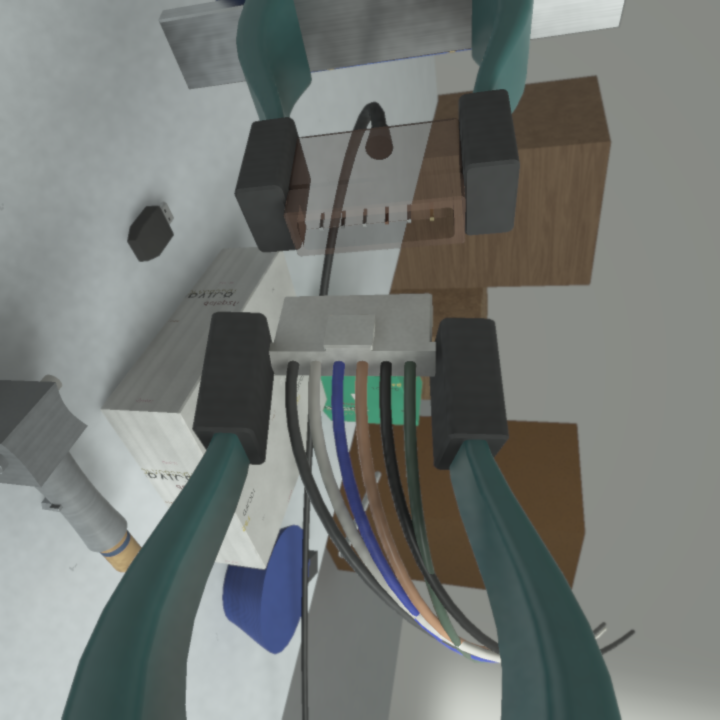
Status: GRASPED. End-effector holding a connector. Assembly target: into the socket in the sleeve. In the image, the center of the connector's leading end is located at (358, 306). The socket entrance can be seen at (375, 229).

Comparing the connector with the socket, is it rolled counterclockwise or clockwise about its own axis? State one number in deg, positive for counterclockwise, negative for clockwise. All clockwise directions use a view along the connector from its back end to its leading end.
-2
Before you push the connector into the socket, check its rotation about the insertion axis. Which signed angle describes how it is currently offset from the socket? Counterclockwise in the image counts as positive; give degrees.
-2°
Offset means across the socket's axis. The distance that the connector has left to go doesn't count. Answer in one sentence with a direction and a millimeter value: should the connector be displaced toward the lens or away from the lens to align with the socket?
It should be displaced 10 mm toward the lens.
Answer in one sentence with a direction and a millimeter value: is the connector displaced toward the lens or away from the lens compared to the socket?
It is displaced 10 mm away from the lens.
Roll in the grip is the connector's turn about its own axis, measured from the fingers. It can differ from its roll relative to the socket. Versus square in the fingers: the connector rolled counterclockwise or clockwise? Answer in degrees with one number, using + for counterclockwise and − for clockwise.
8
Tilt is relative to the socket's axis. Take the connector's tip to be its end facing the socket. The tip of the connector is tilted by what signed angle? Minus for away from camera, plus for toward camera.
-5°
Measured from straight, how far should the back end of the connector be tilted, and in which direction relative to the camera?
5°, away from the camera
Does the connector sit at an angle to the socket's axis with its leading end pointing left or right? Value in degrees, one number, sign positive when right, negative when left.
3
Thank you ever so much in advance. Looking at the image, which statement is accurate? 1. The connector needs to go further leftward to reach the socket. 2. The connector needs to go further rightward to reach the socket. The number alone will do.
2
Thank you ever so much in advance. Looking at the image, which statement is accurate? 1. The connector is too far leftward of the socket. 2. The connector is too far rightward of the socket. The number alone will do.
1
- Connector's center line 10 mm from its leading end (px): (353, 346)
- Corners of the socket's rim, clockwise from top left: (295, 221), (454, 206), (454, 237), (305, 250)
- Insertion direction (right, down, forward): [0.06, -0.85, 0.53]
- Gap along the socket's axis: 10 mm
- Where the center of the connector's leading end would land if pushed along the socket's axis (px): (360, 266)
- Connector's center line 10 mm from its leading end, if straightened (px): (355, 349)
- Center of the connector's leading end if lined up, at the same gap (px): (373, 271)
